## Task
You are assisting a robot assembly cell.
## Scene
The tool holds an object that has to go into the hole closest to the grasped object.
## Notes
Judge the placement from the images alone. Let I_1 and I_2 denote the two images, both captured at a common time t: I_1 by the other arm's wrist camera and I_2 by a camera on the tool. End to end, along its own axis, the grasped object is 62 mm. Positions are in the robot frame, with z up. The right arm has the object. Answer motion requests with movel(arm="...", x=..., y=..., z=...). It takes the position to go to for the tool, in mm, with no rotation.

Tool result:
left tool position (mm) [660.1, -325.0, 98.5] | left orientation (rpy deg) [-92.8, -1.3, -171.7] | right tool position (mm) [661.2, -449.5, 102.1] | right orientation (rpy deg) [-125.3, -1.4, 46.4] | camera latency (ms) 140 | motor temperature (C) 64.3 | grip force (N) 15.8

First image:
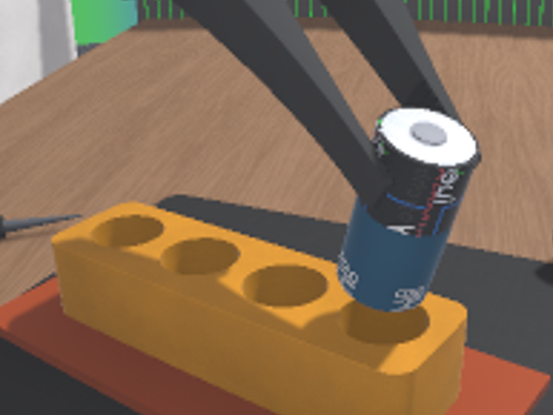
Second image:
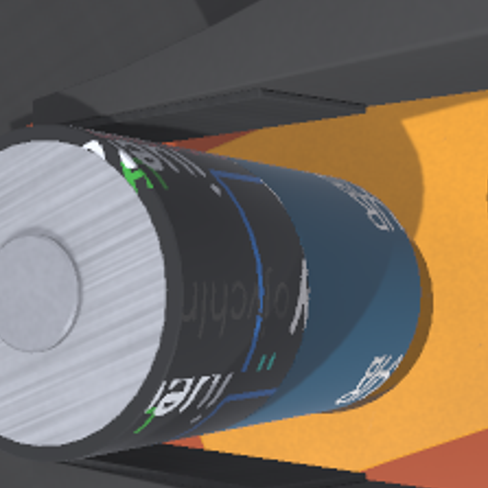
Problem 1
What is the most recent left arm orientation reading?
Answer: [-92.8, -1.3, -171.7]
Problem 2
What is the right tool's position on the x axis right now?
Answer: 661.2
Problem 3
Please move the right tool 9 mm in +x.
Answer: movel(arm="right", x=670.2, y=-449.5, z=102.1)
